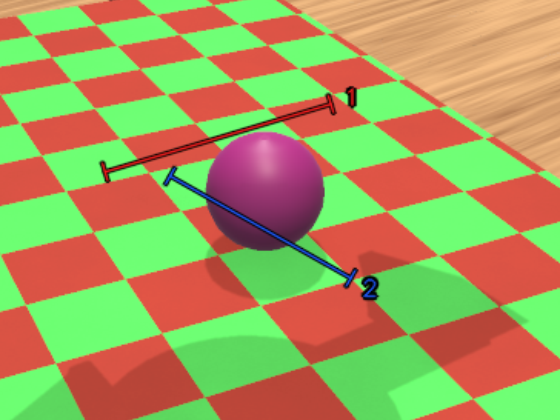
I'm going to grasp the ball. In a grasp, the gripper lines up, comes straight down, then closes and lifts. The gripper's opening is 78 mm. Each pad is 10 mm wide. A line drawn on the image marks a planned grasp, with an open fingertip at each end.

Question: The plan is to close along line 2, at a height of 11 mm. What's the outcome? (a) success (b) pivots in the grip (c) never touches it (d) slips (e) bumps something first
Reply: a
